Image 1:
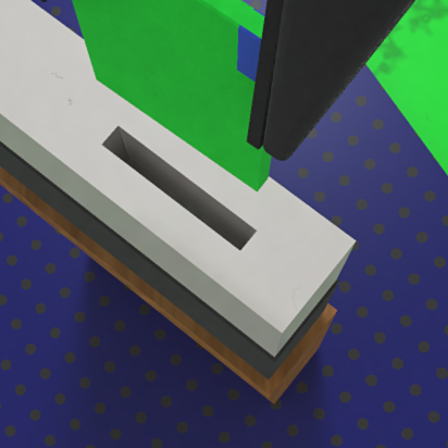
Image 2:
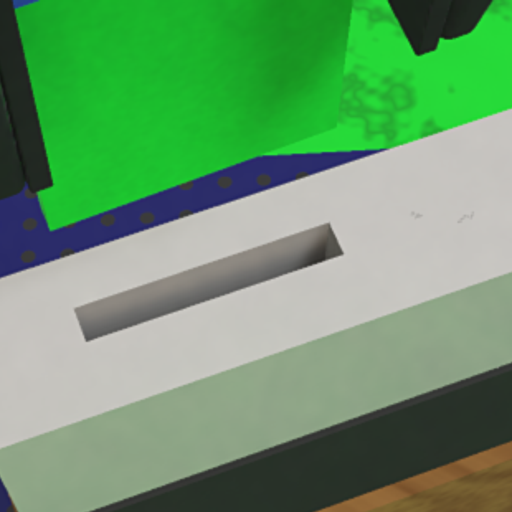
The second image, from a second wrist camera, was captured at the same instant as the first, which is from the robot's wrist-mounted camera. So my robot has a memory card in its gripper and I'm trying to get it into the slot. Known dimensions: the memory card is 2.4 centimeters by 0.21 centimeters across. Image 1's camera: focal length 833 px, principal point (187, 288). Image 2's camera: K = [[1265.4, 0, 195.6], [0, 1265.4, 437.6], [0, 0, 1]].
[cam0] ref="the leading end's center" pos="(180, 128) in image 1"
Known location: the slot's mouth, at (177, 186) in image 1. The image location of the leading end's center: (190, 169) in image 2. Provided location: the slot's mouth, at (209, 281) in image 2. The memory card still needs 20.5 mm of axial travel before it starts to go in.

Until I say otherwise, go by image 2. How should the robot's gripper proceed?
Move the memory card 1.0 mm right and 1.4 mm away from the camera. Then push it straight in.
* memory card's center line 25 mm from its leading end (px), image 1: (166, 9)
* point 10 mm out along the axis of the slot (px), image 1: (172, 160)
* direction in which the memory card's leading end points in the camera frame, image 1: [0.04, 0.24, 0.97]
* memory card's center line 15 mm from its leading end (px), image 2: (183, 46)
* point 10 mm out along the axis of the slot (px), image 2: (206, 224)
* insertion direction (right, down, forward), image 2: [0.04, 0.38, 0.93]
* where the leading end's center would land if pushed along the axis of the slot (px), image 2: (199, 295)
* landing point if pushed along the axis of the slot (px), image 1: (190, 187)
